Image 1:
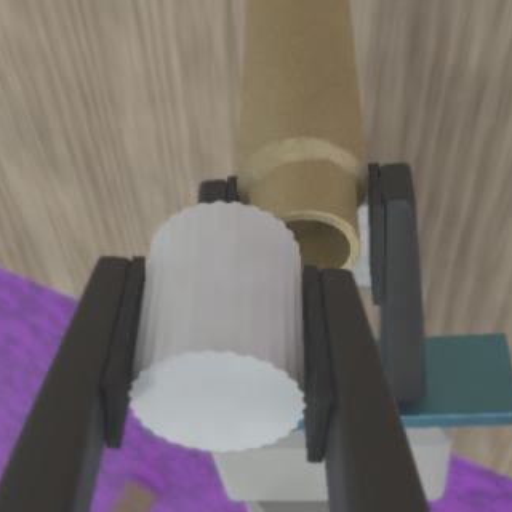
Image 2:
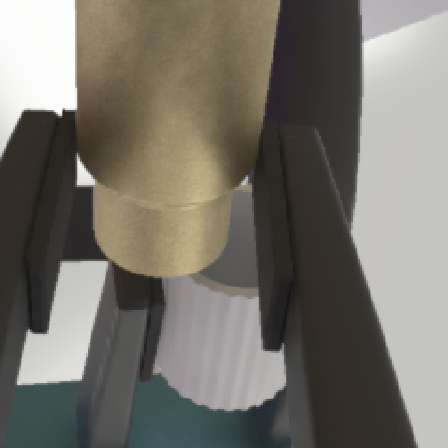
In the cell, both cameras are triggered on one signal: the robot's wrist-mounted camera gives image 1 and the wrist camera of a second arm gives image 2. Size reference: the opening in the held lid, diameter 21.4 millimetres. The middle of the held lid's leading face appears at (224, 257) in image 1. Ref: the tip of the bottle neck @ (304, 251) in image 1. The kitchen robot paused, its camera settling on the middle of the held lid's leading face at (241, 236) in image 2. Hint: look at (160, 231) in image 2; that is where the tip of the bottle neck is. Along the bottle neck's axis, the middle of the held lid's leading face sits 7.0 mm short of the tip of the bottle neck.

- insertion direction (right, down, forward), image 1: [0.08, -0.77, 0.63]
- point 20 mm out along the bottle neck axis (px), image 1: (306, 343)
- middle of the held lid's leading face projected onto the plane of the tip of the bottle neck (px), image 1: (226, 228)
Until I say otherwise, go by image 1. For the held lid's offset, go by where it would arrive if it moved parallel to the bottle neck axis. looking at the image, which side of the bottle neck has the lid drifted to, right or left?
left
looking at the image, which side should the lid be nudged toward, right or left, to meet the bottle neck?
right
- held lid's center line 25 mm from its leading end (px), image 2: (225, 333)
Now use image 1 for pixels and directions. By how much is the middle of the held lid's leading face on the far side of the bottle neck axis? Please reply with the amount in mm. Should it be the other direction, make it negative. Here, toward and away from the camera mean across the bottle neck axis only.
-6
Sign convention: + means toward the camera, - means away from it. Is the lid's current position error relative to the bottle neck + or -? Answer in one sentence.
The error is +.
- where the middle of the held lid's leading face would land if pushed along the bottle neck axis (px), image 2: (246, 203)
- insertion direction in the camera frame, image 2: [0.01, -0.79, -0.61]
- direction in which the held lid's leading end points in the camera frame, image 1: [0.08, -0.73, 0.67]
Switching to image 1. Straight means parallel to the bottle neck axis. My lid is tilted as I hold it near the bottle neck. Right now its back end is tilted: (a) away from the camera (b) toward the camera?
b
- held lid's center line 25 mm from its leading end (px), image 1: (217, 378)
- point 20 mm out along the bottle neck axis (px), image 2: (154, 321)
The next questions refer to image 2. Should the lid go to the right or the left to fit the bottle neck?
It should go to the left.
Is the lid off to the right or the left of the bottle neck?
It's off to the right.
